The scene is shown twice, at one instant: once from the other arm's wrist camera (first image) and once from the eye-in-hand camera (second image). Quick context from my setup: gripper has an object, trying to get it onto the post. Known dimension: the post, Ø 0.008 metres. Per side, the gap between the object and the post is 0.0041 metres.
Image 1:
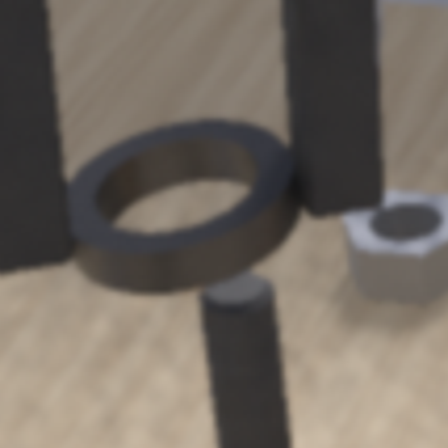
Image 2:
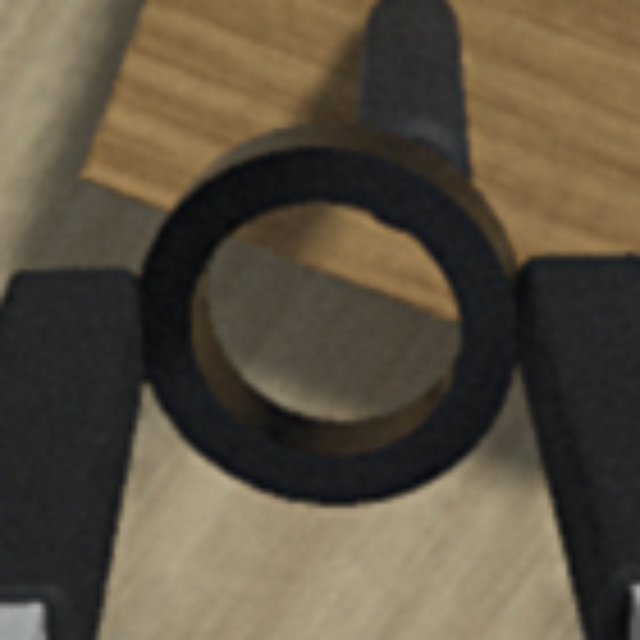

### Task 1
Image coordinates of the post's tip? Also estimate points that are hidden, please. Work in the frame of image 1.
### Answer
[235, 286]
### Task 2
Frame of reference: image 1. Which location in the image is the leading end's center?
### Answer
[187, 227]
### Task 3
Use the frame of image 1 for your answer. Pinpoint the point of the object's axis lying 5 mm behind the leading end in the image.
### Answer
[176, 185]
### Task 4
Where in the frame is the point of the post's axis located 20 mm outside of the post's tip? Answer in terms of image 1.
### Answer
[214, 114]
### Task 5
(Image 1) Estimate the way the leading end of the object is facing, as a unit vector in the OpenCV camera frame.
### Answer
[0.13, 0.84, 0.52]
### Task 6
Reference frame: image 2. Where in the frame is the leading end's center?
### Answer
[337, 300]
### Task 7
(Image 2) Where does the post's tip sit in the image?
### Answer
[412, 180]
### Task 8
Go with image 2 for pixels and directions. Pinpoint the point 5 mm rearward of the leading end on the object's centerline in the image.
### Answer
[325, 330]
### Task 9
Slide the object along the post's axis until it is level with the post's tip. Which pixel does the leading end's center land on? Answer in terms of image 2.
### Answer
[342, 244]
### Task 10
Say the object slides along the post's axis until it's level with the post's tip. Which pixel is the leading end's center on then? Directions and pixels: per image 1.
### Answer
[199, 318]
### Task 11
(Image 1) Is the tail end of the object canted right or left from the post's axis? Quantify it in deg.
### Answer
6° left
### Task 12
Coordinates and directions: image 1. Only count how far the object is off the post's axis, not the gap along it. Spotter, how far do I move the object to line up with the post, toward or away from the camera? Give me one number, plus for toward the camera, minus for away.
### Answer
-5.0 mm
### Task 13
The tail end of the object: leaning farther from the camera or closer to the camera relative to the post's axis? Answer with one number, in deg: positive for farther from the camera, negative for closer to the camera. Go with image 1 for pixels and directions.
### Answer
-2
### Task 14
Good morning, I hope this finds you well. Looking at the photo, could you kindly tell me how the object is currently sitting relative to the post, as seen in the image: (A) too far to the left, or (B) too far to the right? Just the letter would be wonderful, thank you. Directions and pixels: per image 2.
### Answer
A
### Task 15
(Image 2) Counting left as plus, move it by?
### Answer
-4.4 mm
